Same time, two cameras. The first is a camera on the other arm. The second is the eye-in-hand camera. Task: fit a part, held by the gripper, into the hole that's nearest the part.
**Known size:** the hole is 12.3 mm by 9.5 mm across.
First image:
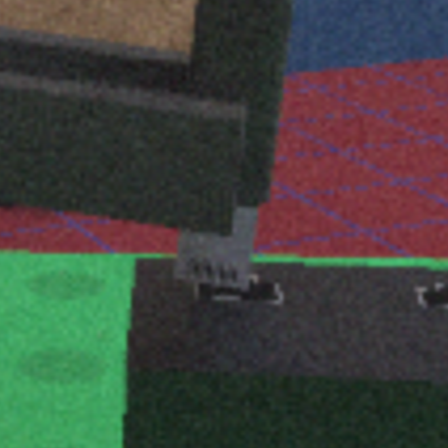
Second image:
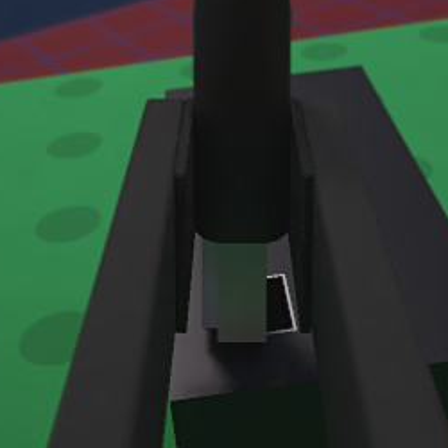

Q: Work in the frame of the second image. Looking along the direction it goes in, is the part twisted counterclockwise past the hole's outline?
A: No.

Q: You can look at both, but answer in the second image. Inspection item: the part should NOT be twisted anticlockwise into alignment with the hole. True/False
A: False

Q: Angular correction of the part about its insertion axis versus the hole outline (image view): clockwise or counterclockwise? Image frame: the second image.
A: counterclockwise

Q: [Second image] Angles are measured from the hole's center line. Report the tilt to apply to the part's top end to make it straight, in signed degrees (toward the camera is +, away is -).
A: +6°

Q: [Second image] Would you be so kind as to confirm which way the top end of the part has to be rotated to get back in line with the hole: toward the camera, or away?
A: Toward

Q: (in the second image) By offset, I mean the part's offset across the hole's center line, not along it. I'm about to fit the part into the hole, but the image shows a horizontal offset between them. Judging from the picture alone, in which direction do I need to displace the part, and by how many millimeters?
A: Right, 3.4 mm.

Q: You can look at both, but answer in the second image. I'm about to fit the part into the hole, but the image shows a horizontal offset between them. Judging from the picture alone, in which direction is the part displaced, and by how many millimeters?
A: Left, 3.4 mm.

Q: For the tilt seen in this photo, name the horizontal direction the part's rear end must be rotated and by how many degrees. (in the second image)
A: Left, 6°

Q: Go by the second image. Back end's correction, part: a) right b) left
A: b

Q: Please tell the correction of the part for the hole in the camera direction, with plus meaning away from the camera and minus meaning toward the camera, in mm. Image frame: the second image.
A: +4.0 mm
